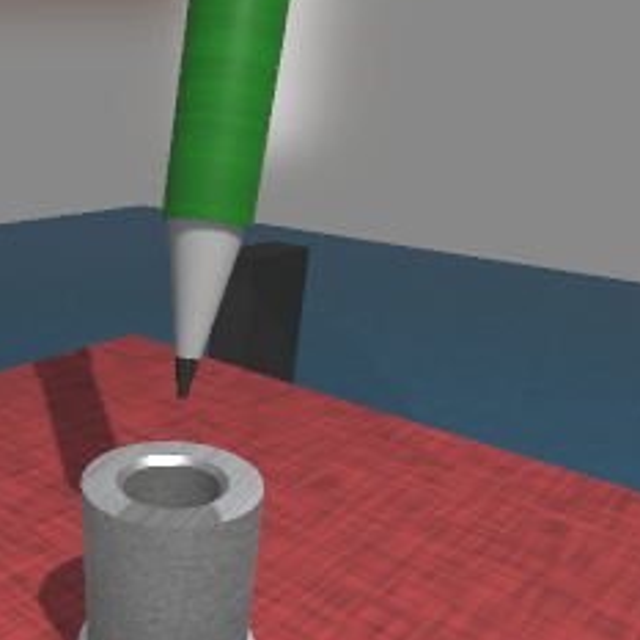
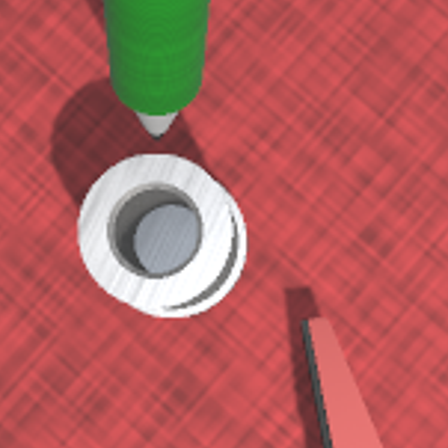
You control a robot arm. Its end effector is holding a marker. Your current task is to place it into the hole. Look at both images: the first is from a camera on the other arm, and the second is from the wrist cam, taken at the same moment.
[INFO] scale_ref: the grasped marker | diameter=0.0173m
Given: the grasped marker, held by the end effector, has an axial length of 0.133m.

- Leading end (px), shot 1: (181, 398)
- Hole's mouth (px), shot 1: (172, 480)
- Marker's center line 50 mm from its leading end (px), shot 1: (221, 122)
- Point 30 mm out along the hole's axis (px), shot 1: (178, 318)
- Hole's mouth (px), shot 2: (154, 230)
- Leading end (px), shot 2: (156, 137)
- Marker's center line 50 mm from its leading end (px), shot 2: (156, 31)
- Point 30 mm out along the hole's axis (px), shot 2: (138, 218)
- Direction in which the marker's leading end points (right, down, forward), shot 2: [-0.05, 0.31, 0.95]
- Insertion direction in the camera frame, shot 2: [0.06, 0.10, 0.99]
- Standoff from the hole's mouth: 8.7 mm
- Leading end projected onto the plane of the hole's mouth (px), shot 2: (160, 143)
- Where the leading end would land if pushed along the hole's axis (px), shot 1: (180, 437)

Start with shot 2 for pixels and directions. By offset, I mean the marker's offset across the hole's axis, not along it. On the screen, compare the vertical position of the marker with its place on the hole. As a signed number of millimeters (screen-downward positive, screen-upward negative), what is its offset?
-19.2 mm

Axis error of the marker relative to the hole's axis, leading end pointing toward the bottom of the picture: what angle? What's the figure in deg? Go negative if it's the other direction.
12.4

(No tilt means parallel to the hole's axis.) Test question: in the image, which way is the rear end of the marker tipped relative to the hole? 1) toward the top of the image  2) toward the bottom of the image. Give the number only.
1

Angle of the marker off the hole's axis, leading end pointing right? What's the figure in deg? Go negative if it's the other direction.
-5.9

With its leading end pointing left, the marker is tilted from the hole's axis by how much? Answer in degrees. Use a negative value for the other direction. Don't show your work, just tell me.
5.9

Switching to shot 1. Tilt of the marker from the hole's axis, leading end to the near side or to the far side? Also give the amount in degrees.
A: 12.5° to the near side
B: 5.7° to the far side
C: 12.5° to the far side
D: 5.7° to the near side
A

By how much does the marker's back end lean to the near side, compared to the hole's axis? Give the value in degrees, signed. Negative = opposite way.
-12.5
